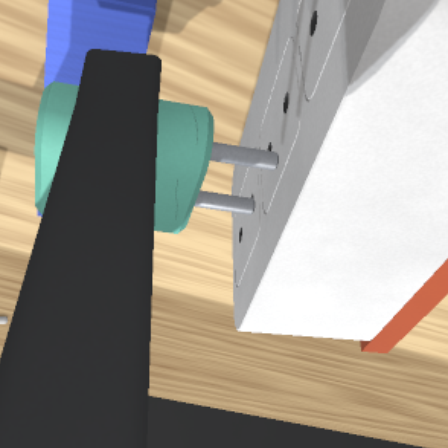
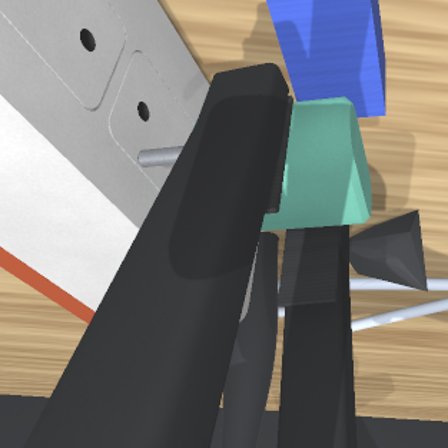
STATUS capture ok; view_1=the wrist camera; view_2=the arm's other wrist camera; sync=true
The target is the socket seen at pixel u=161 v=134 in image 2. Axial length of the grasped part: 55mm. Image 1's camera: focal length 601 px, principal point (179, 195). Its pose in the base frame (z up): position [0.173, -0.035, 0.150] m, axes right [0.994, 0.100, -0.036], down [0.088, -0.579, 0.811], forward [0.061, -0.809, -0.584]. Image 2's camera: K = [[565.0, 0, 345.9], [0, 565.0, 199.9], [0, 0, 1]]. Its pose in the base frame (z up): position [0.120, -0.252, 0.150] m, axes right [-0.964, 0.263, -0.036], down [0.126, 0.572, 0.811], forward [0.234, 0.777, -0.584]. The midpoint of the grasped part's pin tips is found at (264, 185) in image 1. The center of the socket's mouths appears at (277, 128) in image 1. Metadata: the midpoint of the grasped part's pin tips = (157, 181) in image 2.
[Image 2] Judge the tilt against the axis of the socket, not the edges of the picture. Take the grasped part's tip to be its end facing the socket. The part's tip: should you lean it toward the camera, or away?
away
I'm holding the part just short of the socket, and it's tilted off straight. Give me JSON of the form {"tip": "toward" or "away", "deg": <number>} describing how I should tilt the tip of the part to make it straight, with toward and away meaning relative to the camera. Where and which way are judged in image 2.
{"tip": "away", "deg": 4}
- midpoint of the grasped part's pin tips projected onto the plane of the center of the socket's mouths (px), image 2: (144, 184)
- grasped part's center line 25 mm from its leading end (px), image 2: (248, 173)
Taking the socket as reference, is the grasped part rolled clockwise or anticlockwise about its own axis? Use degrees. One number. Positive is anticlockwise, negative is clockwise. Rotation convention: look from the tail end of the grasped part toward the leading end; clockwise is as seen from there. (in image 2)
0
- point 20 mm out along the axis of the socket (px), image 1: (202, 121)
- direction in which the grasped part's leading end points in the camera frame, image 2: [-0.98, 0.08, 0.16]
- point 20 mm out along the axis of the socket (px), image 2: (225, 123)
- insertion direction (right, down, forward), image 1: [0.99, 0.09, 0.06]
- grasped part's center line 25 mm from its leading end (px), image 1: (164, 170)
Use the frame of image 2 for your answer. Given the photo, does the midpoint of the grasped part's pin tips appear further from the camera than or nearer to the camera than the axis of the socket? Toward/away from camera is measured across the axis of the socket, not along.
nearer
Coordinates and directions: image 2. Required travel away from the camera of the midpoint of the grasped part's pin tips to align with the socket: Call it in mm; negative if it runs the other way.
+13.6
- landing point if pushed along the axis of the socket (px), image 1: (280, 186)
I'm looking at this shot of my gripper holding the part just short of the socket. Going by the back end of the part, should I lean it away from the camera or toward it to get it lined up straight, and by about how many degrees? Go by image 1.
Away from the camera, 4°
